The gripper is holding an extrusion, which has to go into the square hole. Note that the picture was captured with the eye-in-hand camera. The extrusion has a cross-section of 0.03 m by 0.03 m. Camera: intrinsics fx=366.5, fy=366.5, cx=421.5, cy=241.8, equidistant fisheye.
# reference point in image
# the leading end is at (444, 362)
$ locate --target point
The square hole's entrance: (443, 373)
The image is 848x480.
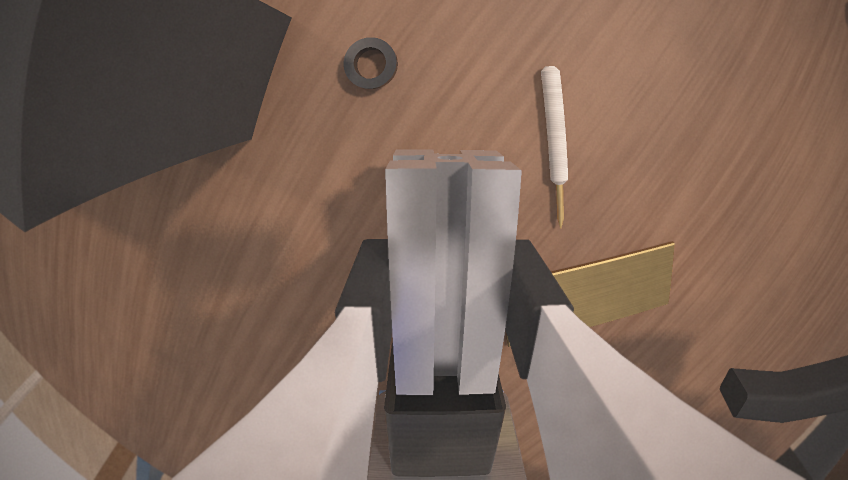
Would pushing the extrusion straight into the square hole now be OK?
Yes. It's lined up and straight, so guide it straight in.
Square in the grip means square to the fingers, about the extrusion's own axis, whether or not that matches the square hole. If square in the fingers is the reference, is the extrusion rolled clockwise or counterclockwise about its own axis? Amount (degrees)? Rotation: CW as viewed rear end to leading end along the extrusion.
0°
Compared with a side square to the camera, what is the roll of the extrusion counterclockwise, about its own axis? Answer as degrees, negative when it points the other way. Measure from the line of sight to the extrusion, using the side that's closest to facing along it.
4
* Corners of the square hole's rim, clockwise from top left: (399, 344), (483, 344), (496, 405), (393, 407)
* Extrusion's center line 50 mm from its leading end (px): (448, 220)
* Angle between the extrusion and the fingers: 90°
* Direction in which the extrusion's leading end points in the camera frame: [0.00, 0.92, 0.38]
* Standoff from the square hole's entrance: 5 mm
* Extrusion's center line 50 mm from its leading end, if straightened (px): (448, 220)
